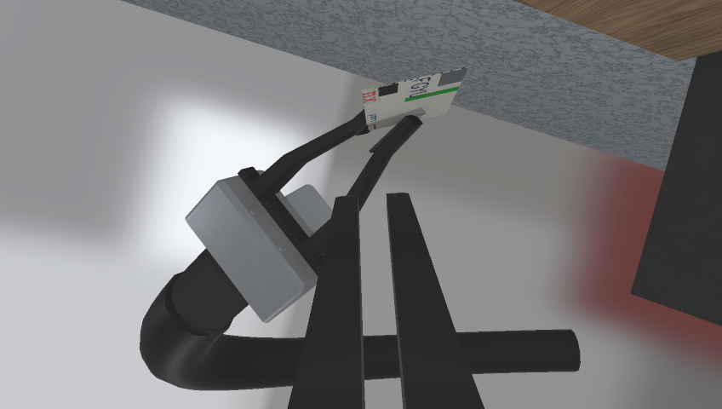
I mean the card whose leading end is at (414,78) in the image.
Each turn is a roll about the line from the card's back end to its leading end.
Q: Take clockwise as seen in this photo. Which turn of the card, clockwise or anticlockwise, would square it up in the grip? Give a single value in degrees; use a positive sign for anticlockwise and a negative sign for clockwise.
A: +27

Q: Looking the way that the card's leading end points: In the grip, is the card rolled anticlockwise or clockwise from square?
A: anticlockwise

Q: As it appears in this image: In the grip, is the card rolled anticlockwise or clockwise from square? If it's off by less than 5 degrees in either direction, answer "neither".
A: clockwise

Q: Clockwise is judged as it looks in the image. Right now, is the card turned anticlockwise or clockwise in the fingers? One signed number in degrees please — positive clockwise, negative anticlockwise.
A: +27
